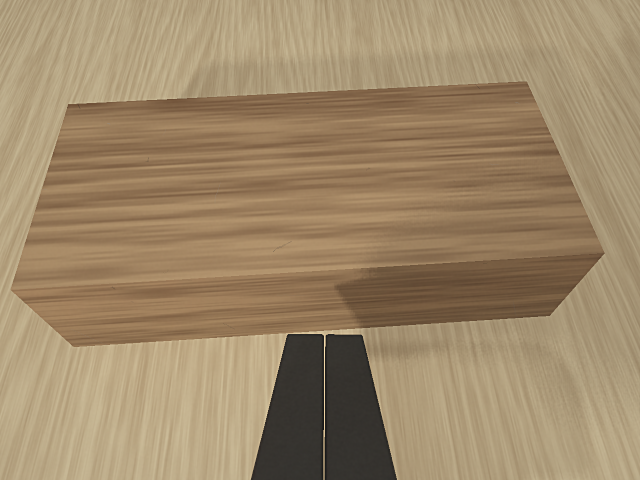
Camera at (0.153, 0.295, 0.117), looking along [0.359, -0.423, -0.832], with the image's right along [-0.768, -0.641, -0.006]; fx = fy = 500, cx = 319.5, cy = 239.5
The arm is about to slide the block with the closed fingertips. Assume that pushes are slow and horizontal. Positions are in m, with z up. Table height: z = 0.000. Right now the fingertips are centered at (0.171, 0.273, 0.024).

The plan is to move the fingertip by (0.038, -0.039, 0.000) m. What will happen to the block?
It slides along with almost no turn.

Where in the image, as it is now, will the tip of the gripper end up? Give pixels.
(306, 168)

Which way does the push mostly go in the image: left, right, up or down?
up

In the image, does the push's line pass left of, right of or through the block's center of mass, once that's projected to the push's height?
Through it
